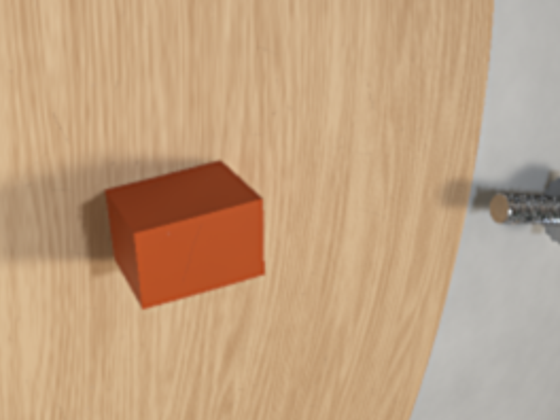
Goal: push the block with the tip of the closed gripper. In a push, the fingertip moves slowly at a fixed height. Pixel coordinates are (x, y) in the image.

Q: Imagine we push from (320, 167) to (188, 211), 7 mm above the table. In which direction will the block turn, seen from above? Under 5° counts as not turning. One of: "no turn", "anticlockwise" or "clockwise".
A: no turn

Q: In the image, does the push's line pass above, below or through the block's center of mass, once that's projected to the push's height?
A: Through it

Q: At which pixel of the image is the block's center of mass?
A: (184, 231)

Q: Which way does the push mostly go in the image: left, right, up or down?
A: left
